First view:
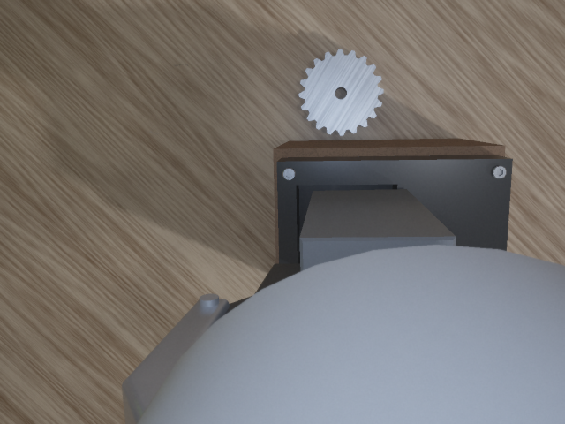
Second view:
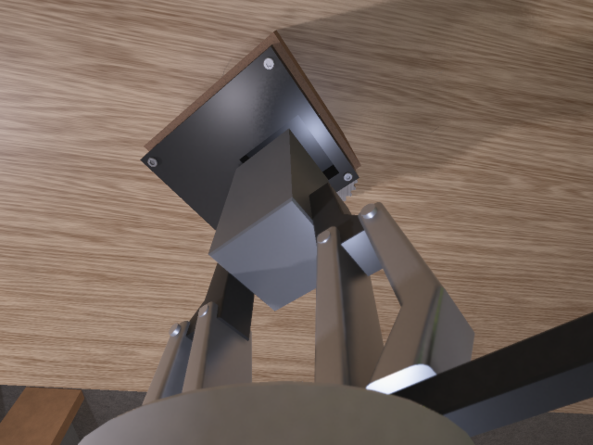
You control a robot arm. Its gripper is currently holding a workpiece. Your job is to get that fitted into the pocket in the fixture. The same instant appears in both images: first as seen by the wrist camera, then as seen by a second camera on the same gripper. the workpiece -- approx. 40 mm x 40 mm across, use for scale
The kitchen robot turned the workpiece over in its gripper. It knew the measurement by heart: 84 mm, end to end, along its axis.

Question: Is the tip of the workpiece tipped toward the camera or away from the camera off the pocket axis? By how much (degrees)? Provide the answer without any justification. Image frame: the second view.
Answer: 0°
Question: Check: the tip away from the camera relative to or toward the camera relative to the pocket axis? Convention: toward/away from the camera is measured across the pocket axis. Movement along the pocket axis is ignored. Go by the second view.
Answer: Away
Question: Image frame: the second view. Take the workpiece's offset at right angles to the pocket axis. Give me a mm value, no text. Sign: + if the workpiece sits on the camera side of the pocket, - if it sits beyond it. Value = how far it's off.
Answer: -3.6
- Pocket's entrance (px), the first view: (346, 233)
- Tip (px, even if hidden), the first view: (359, 234)
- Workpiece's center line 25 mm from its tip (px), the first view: (362, 250)
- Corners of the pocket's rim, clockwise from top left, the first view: (296, 184), (397, 184), (395, 281), (297, 280)
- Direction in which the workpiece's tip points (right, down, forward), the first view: [0.09, -0.18, 0.98]
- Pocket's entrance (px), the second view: (290, 166)
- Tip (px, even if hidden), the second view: (283, 173)
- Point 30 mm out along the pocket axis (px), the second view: (291, 187)
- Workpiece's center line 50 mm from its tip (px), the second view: (282, 216)
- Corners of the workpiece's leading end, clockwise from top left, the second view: (238, 168), (288, 129), (326, 178), (278, 211)
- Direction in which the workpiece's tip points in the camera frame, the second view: [-0.03, -0.54, 0.84]
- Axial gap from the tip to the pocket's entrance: 2.9 mm
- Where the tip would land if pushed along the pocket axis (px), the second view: (283, 171)
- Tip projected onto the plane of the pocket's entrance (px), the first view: (359, 233)
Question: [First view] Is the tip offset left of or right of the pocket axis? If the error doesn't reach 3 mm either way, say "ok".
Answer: Right
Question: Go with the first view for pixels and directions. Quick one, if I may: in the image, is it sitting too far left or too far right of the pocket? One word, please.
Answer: right
